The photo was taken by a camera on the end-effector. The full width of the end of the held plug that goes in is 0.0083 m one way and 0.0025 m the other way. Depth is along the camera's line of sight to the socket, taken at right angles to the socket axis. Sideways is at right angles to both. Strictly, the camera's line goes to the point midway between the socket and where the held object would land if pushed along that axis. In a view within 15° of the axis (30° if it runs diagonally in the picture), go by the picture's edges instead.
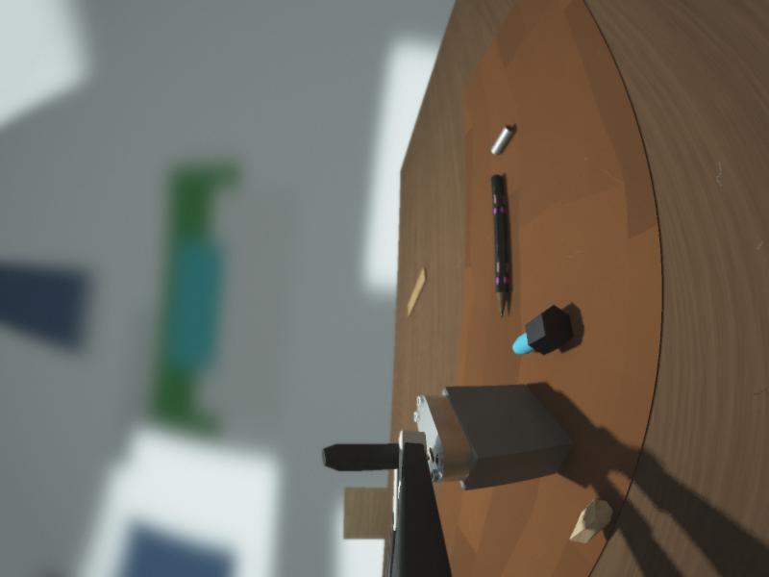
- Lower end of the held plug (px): (426, 453)
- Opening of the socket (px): (431, 454)
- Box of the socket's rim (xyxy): [429, 447, 434, 462]
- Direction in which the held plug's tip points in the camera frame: [0.91, 0.17, 0.36]
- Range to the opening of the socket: 15.1 cm
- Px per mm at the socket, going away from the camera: 0.6
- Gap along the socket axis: 0.003 m
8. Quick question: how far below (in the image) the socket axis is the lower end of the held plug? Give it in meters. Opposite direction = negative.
-0.001
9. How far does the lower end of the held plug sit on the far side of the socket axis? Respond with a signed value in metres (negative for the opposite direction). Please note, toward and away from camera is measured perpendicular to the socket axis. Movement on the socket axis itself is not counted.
0.000
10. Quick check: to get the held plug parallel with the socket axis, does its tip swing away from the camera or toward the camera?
Toward
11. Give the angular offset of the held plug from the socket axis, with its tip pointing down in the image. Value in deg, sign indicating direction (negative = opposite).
-3
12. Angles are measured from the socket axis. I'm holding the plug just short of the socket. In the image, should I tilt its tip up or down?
Down
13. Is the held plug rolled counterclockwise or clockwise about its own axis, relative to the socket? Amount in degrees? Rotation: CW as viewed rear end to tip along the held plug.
Can't tell exactly from this view: somewhere between 23 degrees clockwise and 5 degrees counterclockwise. I'd look again from closer, or from another side.
